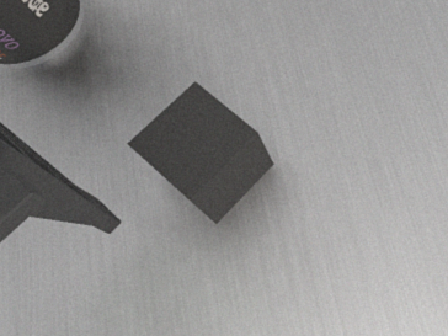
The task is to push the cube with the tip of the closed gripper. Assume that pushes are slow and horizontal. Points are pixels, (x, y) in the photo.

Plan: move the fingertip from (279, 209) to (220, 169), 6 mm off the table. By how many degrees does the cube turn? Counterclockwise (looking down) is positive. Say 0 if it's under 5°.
0
